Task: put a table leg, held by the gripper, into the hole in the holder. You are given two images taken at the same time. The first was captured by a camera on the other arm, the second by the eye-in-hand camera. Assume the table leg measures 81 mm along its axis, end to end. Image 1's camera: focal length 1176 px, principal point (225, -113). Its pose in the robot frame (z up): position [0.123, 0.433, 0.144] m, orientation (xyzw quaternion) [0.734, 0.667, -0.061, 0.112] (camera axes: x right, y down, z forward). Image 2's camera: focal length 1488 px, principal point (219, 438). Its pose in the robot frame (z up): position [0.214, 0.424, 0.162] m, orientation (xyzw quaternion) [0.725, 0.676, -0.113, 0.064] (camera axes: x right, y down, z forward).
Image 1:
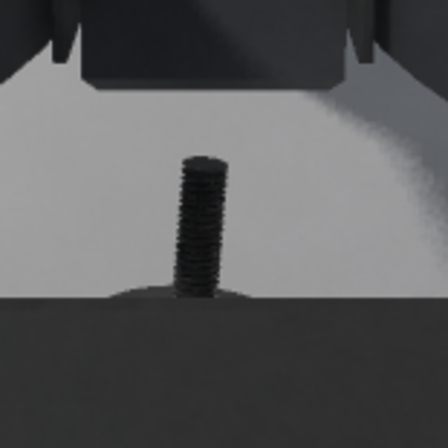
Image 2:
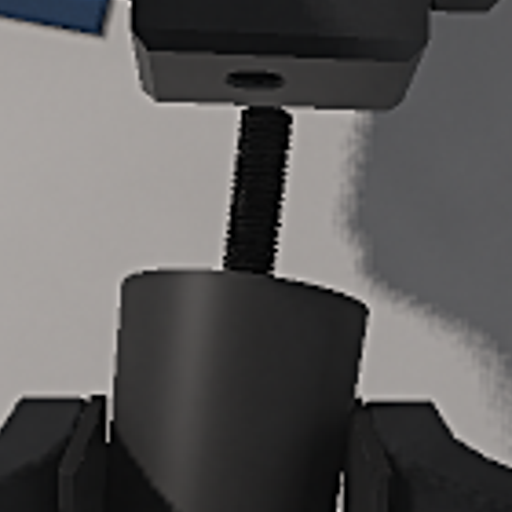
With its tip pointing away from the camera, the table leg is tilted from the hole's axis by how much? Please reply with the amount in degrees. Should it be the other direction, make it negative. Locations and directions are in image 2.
3
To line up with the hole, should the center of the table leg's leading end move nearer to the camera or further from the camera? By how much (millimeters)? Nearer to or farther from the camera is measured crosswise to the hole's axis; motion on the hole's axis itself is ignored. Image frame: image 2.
14 mm further
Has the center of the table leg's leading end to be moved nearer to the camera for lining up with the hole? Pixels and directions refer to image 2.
no
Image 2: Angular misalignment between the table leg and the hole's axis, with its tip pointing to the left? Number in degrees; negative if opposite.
-4
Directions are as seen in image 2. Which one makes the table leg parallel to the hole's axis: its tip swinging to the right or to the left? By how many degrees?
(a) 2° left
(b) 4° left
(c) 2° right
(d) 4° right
b
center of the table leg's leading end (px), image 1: (205, 162)
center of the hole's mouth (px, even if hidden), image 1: (196, 73)
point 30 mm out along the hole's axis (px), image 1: (195, 285)
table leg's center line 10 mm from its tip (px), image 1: (199, 241)
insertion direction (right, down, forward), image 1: [0.01, -1.00, -0.08]
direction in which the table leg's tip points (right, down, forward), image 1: [0.08, -1.00, -0.03]
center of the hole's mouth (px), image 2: (255, 80)
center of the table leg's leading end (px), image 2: (267, 114)
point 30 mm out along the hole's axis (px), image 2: (243, 329)
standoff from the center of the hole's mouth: 8 mm
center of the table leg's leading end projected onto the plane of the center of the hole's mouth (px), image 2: (270, 43)
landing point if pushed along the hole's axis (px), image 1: (205, 100)
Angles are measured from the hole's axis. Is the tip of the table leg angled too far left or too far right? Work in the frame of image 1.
Too far right
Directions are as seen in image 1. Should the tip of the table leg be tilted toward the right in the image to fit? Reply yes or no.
no
